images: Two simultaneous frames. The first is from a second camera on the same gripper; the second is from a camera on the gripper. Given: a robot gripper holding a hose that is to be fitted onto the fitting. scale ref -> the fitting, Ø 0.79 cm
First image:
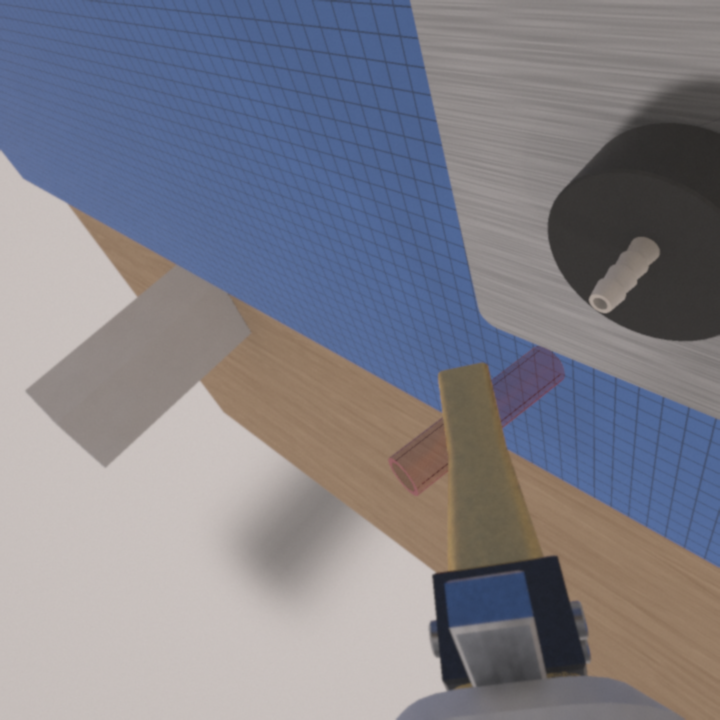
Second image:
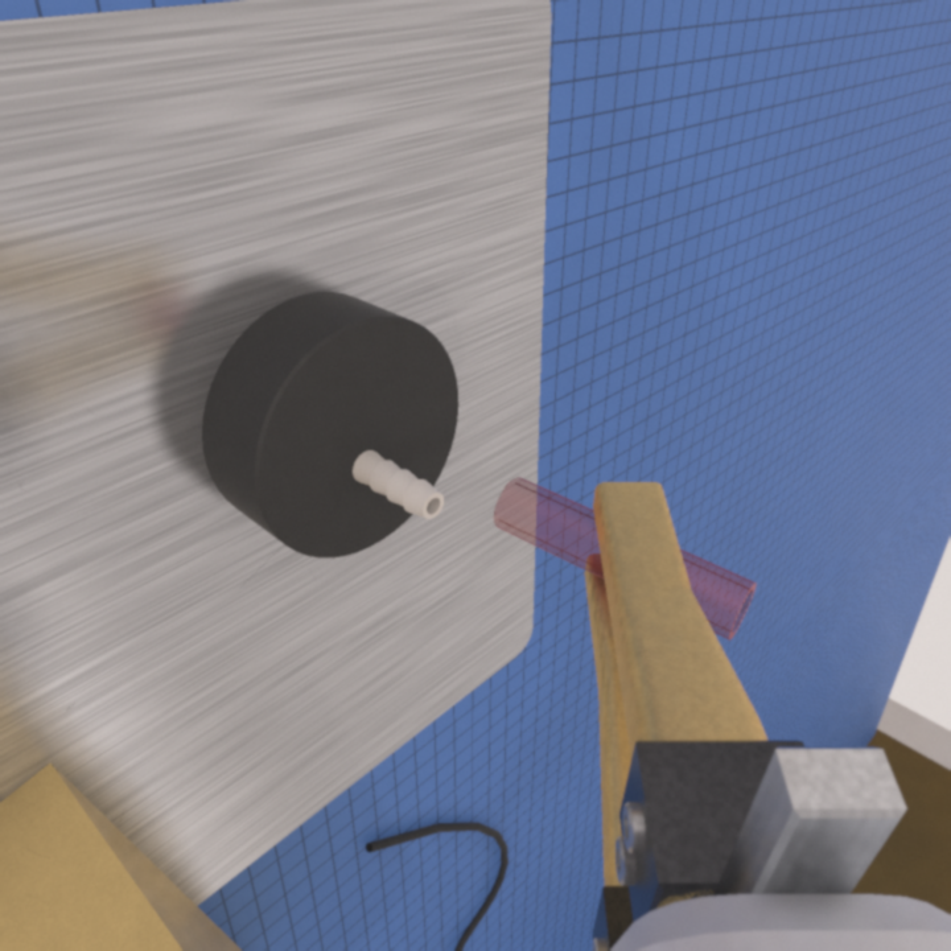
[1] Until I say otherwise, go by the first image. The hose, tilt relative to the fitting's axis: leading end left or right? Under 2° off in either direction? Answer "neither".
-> right

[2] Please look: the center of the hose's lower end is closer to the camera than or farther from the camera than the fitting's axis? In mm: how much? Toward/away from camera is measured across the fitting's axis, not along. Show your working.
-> The first image: leading end at (548, 363), fitting at (600, 303)
The second image: leading end at (508, 502), fitting at (433, 506)
Let g be the gap along the axis, d the offset away from the first image's camera, and s the offset to the right in the first image
s ≈ -0.5 mm
In the first image it looks 19.5 mm out along the axis: 0.8 g + 0.6 d = 19.5
In the second image it looks -8.3 mm across the axis (down is positive): -0.93 d + 0.36 s = -8.3
Solving: g = 17.8 mm, d = 8.7 mm
Answer: farther, 8.7 mm

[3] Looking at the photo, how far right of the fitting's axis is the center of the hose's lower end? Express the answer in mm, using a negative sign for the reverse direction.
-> -0.5
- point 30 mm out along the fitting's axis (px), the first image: (534, 384)
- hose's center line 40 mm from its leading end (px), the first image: (432, 454)
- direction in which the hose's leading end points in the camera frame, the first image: [0.79, -0.55, 0.29]
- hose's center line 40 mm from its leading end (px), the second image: (693, 588)
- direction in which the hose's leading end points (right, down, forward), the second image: [-0.82, -0.38, 0.43]
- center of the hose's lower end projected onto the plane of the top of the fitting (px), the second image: (446, 468)
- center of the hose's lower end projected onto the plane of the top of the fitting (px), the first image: (585, 318)

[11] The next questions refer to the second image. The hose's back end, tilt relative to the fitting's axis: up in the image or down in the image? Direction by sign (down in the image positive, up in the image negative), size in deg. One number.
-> -4

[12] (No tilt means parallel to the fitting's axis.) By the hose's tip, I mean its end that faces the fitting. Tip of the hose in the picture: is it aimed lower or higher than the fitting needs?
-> lower
